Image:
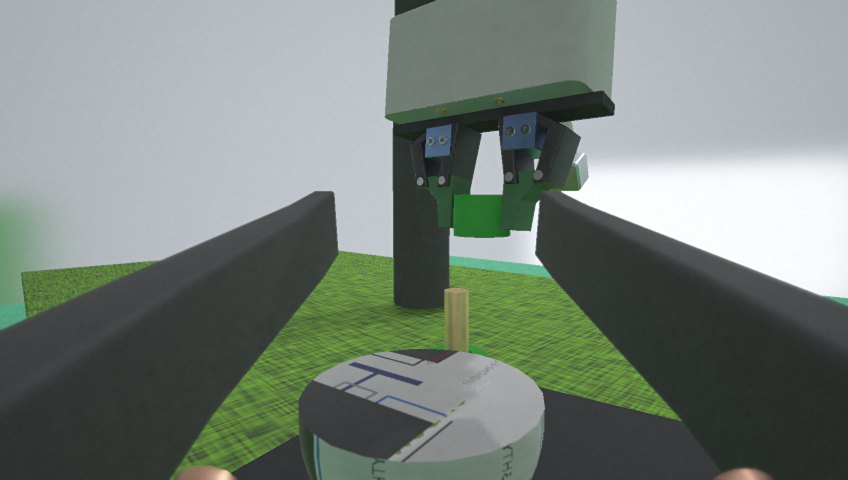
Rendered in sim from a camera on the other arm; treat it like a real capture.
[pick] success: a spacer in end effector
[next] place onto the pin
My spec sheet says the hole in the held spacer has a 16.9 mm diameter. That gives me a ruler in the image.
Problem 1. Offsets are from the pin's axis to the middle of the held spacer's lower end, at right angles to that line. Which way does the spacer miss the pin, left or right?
right
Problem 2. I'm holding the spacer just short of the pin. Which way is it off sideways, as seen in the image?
Right.
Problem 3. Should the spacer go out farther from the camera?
No
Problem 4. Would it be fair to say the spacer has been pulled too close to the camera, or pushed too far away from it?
pushed
